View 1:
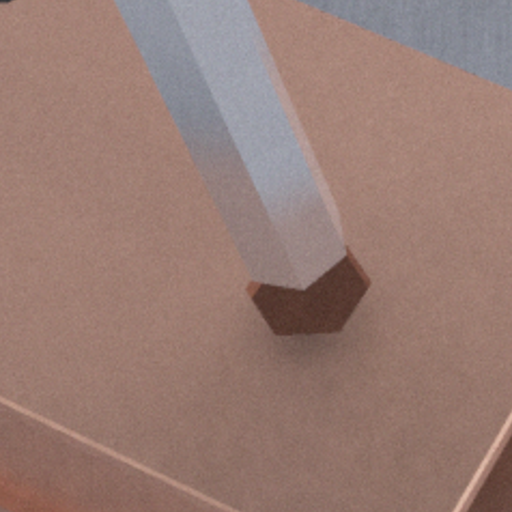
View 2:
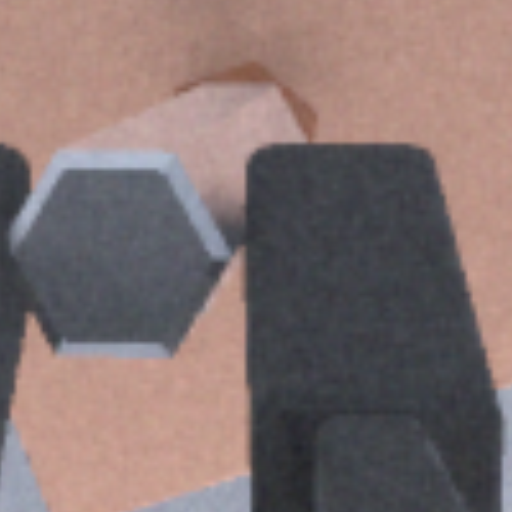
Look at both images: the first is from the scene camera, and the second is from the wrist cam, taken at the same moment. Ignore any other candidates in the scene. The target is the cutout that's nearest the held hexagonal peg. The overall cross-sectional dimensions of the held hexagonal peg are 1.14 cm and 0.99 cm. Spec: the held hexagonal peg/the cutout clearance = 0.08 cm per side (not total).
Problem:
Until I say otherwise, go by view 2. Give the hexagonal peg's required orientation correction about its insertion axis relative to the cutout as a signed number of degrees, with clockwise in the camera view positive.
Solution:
-20°
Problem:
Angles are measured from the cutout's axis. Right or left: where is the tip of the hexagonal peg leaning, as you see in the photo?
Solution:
right
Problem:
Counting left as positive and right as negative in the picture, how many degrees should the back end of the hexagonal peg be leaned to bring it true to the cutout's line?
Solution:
-4°
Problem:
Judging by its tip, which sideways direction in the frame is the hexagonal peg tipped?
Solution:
Right
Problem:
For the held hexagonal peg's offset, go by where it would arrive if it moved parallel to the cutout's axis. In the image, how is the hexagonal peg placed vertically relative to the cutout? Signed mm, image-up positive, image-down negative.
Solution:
+0.8 mm
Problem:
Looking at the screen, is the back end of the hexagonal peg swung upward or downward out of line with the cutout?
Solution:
upward
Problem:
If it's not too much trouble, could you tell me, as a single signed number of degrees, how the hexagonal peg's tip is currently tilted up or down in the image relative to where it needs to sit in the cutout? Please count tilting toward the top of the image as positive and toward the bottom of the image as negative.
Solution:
-10°
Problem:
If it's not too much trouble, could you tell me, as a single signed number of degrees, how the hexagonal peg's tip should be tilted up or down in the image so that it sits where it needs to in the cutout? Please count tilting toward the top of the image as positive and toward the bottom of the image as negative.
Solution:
+10°
